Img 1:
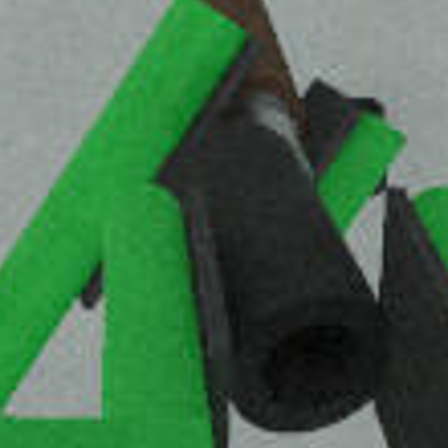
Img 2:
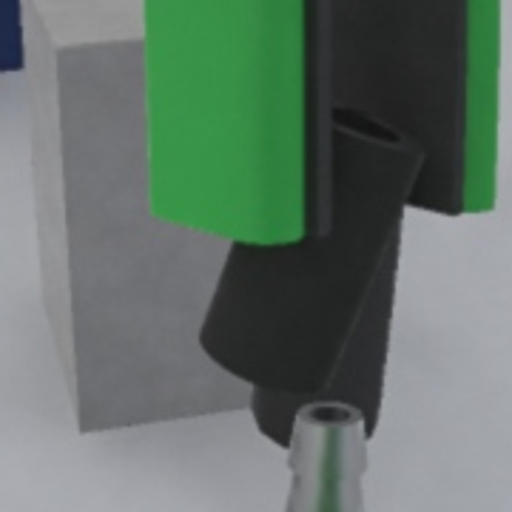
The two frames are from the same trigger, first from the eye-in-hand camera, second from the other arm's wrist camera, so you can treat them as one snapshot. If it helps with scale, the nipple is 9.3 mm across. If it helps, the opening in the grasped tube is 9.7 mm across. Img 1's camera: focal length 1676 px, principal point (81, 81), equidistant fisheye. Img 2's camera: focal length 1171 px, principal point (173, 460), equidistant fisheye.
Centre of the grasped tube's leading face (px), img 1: (225, 185)
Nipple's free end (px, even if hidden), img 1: (276, 206)
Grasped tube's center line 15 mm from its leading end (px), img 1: (270, 277)
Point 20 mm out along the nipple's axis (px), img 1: (297, 285)
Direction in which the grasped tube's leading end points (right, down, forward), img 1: [-0.20, -0.51, 0.84]
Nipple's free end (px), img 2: (330, 414)
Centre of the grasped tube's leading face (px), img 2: (264, 359)
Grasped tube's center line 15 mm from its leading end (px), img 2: (312, 235)
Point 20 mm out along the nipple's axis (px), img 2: (337, 237)
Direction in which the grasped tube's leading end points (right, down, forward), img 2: [-0.31, 0.82, 0.48]
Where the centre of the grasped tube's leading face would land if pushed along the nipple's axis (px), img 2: (262, 412)
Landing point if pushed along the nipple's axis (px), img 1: (220, 163)
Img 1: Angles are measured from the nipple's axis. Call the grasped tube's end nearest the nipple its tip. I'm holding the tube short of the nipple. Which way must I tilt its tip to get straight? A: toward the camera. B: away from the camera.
B
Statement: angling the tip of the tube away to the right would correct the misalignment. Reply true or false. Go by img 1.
true
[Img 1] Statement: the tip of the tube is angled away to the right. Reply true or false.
false
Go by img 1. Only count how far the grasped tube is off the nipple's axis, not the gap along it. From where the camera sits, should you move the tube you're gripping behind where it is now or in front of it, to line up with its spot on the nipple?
Behind
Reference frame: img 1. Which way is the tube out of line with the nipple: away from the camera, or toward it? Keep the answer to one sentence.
It is out of line toward the camera.
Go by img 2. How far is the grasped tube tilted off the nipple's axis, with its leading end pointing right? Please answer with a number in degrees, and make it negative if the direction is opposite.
-19
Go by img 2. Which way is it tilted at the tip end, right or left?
left
